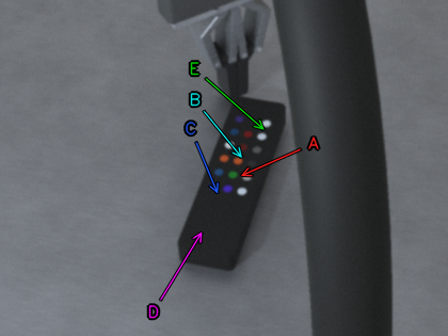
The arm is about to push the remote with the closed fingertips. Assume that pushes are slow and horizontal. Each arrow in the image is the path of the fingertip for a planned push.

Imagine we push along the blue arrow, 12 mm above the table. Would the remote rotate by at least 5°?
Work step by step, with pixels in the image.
The push goes from (196, 142) to (217, 192).
In the image, it goes mostly down.
The center of mass is at (234, 179).
The push's line passes left of the center of mass.
Pushing down, left of the center of mass, turns it counterclockwise.
Answer: Yes.
